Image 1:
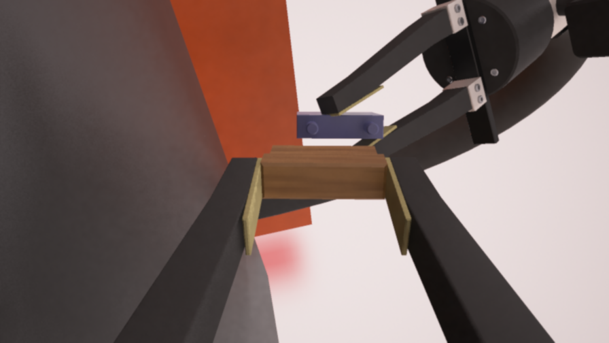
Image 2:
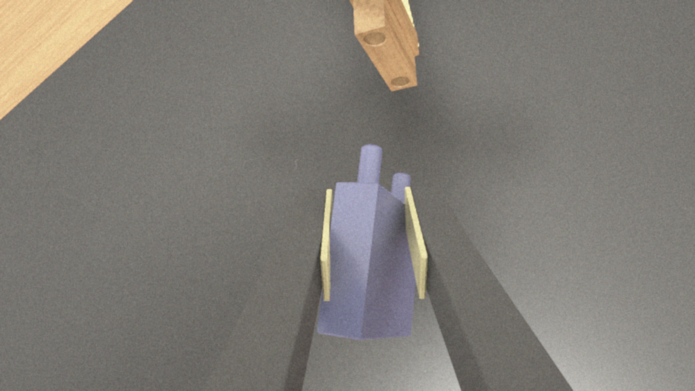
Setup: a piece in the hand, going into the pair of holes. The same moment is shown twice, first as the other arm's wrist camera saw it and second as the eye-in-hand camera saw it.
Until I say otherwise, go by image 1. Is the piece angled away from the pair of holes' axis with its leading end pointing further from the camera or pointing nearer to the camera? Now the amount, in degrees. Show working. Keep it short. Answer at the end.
Leading end at (342, 129)
50 mm back along its center line: (334, 121)
If it were straight, that would be at (338, 105)
The difference has a component of 15.6 px further from the camera
At about 1.71 px/mm, that's 15.6 / 1.71 = 9.1 mm
Its rear end leans asin(9.1 / 50) = 10° that way, so its leading end points nearer to the camera
So: 10 deg nearer

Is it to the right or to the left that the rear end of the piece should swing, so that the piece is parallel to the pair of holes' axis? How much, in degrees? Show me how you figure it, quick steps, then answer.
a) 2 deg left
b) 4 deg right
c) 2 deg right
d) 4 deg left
Leading end at (342, 129)
50 mm back along its center line: (334, 121)
If it were straight, that would be at (338, 105)
The difference has a component of 5.7 px to the left
At about 1.75 px/mm, that's 5.7 / 1.75 = 3.3 mm
Its rear end leans asin(3.3 / 50) = 4° that way, so its leading end points to the right
So: b

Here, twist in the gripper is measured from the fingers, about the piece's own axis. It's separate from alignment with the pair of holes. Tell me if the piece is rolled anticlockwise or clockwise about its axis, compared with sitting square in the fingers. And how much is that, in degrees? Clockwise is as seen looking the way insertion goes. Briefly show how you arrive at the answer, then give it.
Across its leading end, its midline runs from (342, 135) to (342, 122)
Square in the fingers, that would run from (344, 134) to (340, 123)
So it's rolled about 22° anticlockwise
So: 22 deg anticlockwise
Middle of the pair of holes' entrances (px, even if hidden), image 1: (323, 158)
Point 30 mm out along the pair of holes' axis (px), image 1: (322, 135)
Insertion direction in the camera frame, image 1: [-0.04, 0.36, -0.93]
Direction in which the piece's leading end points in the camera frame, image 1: [0.01, 0.18, -0.98]
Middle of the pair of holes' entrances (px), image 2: (388, 62)
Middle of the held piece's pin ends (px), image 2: (388, 162)
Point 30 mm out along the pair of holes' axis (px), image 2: (394, 142)
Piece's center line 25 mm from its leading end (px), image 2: (379, 245)
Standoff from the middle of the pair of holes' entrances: 40.1 mm
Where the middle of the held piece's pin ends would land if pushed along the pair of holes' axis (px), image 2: (380, 47)
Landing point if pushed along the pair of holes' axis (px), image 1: (347, 157)
